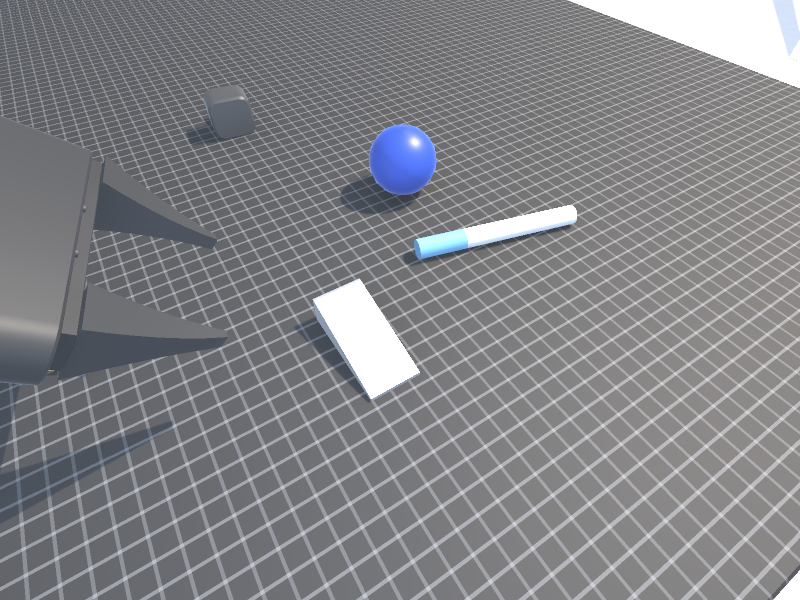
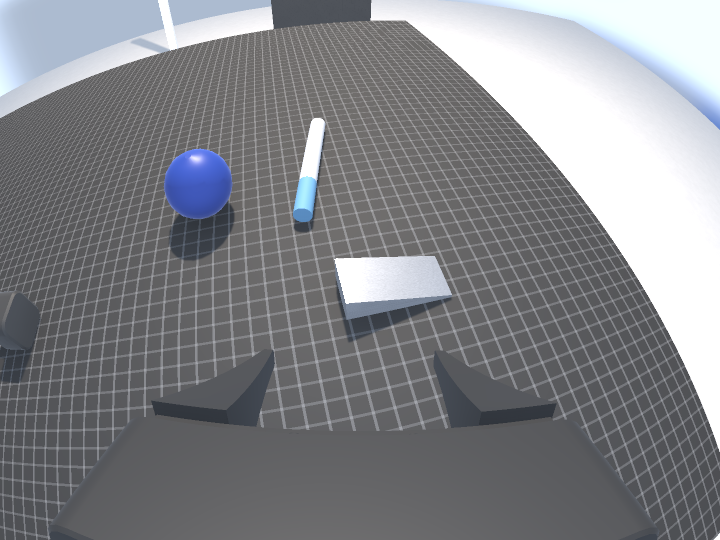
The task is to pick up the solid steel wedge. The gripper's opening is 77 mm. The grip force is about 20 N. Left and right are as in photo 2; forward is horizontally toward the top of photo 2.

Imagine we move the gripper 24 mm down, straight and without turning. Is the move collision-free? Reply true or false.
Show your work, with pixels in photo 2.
Path of the gripper's tip: (354, 358) to (354, 374)
Height above the table: 58 mm to 34 mm
Nothing is in the way.
Answer: true

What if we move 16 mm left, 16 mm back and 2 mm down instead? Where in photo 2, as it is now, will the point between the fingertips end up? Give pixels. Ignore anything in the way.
(318, 390)

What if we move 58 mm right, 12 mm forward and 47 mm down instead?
(448, 366)
